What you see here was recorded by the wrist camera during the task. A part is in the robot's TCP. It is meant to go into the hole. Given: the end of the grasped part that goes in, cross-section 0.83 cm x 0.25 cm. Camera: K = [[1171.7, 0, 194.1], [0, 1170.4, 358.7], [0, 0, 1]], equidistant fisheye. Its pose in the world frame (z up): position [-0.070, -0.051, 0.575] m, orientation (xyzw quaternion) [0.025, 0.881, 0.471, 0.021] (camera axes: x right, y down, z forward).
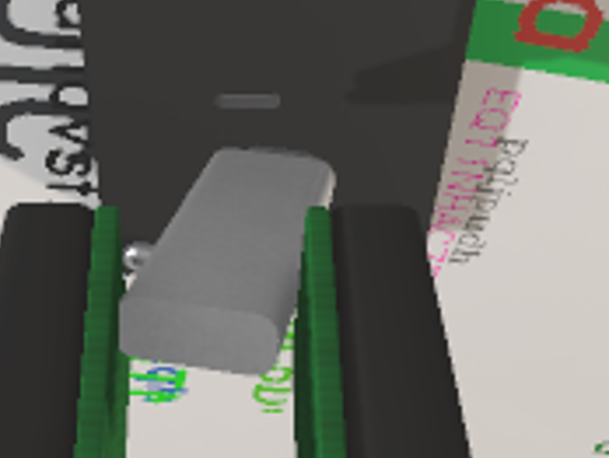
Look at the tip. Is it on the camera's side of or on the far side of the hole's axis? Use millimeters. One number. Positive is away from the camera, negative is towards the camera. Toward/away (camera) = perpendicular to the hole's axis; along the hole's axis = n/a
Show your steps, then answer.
Tip at (281, 157), hole at (247, 100)
Gap along the axis ≈ 13.3 mm
Pushed straight in, it lands at (277, 84)
Its miss has a component of 15.2 px towards the camera
Scale that way ≈ 5.5 px/mm
Offset = 15.2 / 5.5 = 2.8 mm
So: -2.8
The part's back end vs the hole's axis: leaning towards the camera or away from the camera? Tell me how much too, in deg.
Towards, 28 deg
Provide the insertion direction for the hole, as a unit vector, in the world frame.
[0.00, 0.00, -1.00]
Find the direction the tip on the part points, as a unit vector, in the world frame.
[-0.18, 0.46, -0.87]
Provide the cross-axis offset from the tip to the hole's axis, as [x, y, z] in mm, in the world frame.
[4.0, 2.8, 0.0]
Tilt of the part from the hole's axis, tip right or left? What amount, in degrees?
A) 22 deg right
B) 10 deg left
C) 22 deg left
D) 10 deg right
D
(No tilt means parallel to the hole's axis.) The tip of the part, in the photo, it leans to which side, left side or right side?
right
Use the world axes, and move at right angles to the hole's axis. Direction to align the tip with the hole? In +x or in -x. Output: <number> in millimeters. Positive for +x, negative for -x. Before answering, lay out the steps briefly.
Move right ≈ -4.0 mm, along [-1.00, 0.00, 0.00]
Move away from the camera ≈ 2.8 mm, along [0.00, 1.00, 0.00]
x: -4.0 × -1.0 + 2.8 × 0.0 = 4.0 mm
So: 4.0
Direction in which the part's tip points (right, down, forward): [0.22, -0.47, 0.86]
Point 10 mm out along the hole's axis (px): (248, 155)
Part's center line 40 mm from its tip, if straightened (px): (292, 441)
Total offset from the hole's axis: 4.9 mm
